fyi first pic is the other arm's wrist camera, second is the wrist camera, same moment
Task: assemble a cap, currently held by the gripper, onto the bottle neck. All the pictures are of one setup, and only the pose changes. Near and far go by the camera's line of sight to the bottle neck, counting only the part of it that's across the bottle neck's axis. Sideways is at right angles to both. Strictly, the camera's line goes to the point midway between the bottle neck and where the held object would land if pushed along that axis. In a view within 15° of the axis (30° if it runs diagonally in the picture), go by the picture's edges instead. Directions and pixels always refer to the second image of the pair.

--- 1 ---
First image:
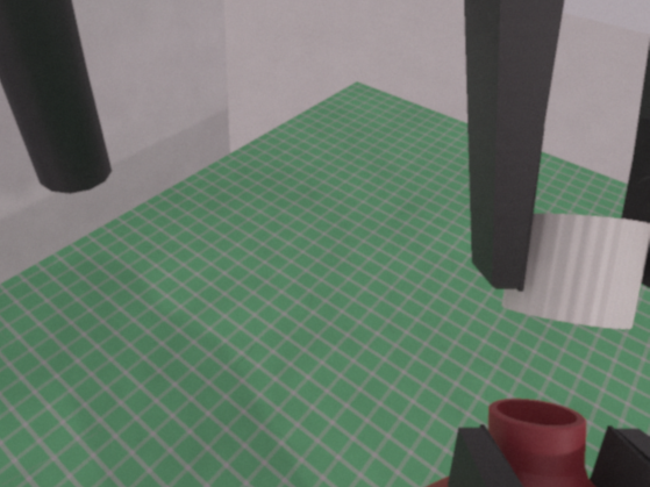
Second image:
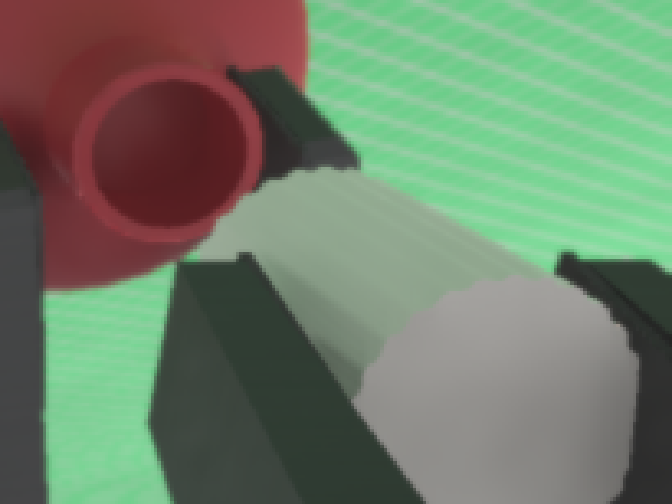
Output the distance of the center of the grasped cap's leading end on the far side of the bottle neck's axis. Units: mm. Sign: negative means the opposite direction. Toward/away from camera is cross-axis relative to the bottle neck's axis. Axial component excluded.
5.5
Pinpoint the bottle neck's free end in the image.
(169, 154)
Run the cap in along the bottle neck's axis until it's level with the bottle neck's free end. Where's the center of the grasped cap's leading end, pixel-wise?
(197, 195)

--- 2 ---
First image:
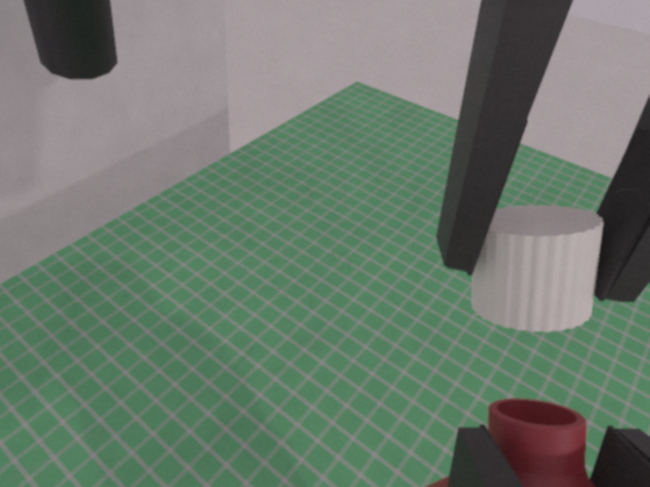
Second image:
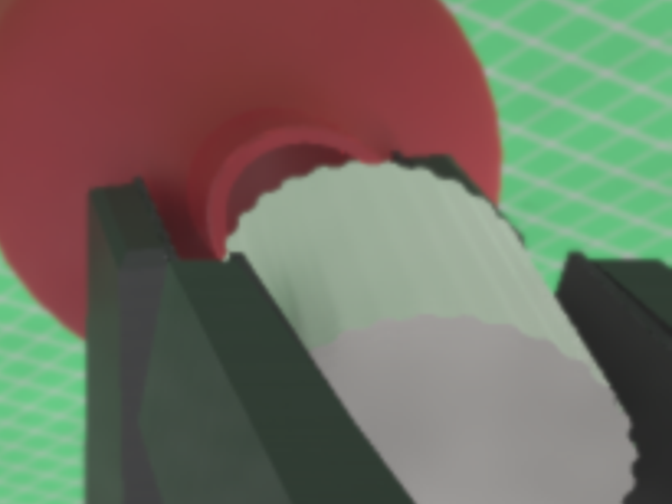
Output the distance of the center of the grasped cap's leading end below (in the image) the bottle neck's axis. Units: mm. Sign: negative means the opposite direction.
-1.0
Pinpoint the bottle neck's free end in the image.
(308, 220)
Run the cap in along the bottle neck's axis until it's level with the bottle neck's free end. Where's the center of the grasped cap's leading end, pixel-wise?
(289, 210)
